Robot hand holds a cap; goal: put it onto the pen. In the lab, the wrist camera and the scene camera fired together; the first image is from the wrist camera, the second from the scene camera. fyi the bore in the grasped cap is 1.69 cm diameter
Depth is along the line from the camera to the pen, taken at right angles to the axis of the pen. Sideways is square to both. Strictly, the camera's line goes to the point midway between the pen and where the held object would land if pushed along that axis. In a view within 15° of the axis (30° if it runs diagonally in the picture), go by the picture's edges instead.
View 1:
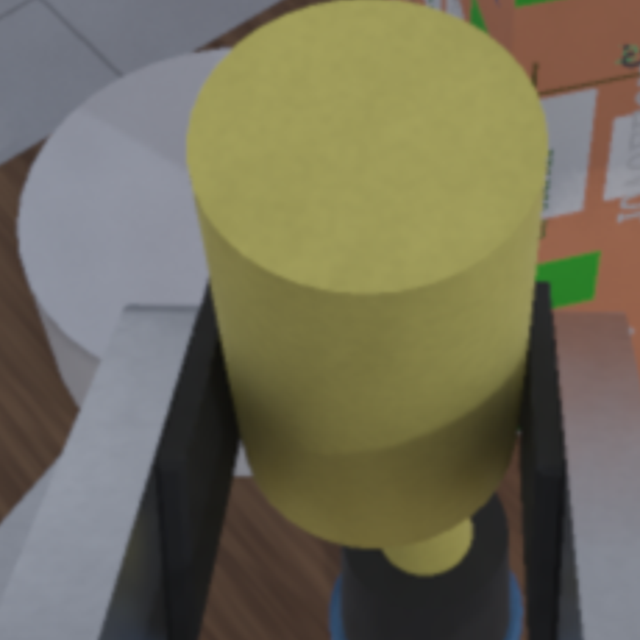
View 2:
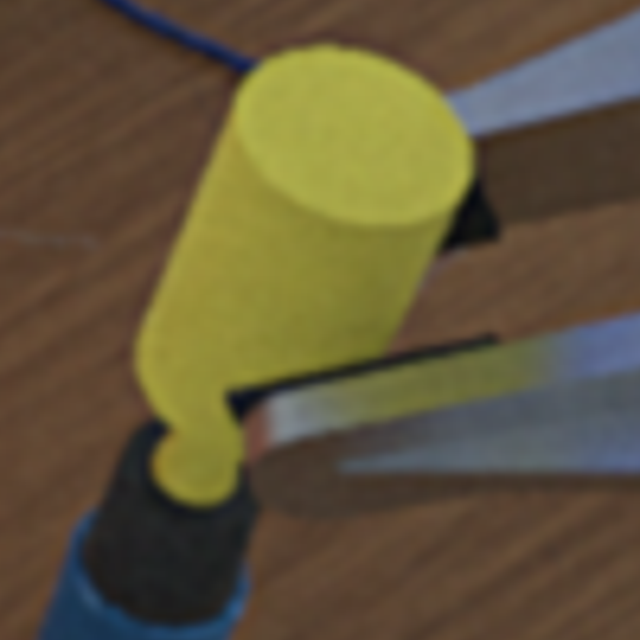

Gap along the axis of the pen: 8.7 mm
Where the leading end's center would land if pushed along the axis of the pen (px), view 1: [383, 474]

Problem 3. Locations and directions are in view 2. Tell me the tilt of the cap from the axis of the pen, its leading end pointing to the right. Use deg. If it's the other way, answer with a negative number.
-2

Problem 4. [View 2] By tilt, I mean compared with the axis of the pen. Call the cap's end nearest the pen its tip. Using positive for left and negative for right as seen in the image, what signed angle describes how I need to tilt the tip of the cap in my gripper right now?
-2°
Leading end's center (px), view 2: [245, 378]
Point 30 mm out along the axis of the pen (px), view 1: [422, 256]
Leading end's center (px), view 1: [380, 420]

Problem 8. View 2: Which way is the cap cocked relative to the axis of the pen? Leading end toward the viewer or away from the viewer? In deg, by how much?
1° toward
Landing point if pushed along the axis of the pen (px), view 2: [224, 432]

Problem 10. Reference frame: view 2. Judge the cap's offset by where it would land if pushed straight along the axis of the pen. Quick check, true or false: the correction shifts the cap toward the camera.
False

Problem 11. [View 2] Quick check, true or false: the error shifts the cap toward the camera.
True
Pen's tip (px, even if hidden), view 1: [424, 472]
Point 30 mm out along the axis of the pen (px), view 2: [291, 210]
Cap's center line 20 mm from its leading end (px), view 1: [374, 281]
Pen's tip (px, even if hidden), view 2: [218, 404]
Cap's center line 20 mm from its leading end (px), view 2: [303, 246]
